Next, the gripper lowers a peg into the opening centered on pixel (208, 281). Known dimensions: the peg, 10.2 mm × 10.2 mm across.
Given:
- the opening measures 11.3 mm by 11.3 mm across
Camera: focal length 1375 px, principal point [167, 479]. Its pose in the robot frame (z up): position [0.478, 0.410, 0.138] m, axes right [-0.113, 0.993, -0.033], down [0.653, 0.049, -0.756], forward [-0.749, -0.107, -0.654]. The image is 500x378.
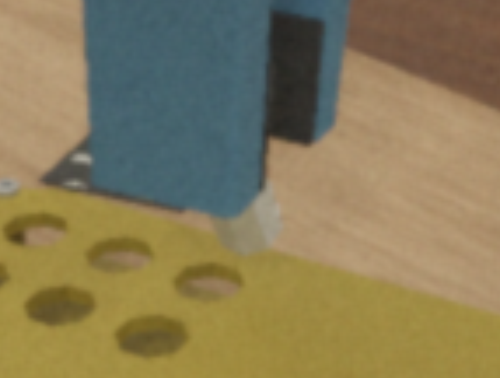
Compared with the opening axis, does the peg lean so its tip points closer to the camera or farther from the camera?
Farther
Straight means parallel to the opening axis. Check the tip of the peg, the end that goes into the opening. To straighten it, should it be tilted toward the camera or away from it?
Toward the camera
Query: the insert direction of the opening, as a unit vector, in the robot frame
[0.00, 0.00, -1.00]
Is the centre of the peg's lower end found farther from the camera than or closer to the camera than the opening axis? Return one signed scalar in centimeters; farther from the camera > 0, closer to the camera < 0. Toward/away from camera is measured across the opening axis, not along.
0.03
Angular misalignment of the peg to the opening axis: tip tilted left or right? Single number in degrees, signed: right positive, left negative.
11
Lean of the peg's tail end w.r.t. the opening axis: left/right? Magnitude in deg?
11° left
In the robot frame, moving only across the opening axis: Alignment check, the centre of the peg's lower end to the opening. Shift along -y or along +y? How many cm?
0.67 cm -y
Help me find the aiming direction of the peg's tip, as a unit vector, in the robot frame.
[-0.49, 0.16, -0.86]
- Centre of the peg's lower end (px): [249, 226]
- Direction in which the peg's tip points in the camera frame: [0.24, 0.34, 0.91]
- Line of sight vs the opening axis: 57°
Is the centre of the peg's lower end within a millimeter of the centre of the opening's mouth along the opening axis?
No
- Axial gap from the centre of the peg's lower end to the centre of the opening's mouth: 1.01 cm
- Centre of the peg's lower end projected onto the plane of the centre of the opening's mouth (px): [249, 280]
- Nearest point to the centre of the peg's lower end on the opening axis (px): [207, 228]
